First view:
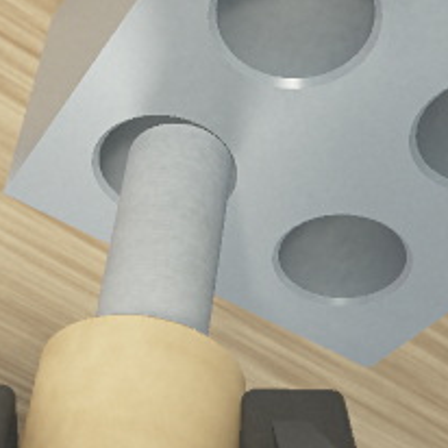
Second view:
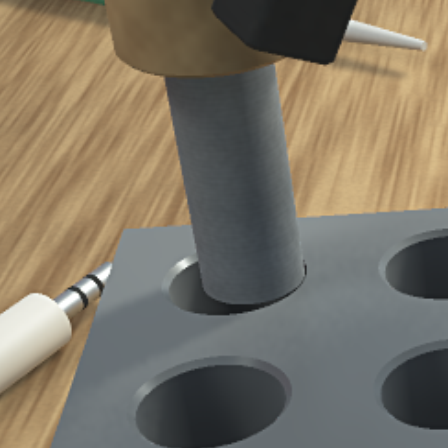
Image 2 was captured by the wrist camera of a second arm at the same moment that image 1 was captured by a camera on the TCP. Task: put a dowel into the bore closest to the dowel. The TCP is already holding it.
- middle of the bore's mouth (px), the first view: (163, 171)
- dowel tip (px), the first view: (180, 163)
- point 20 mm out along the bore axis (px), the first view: (136, 320)
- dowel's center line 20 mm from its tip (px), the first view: (153, 313)
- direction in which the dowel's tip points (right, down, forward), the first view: [0.15, -0.85, 0.51]
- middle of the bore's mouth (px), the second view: (234, 277)
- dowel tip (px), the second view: (254, 278)
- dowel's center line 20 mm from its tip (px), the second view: (226, 109)
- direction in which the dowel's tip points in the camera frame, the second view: [0.02, 0.85, 0.53]
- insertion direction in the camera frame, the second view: [0.02, 0.85, 0.53]
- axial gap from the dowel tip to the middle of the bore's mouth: 0.1 mm
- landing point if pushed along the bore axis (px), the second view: (254, 279)
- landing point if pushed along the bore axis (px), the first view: (180, 162)
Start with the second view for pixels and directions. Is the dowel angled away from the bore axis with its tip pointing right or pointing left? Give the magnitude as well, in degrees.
0 deg
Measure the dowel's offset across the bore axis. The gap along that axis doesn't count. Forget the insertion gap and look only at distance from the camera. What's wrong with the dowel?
Too close to the camera.
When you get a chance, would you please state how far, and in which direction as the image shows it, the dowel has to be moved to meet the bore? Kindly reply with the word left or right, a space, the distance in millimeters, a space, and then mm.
left 2.0 mm
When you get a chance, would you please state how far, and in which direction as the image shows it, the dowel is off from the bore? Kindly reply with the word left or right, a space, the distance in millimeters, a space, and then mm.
right 2.0 mm
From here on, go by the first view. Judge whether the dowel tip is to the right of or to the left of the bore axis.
right
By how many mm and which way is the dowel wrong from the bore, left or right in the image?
1.5 mm right
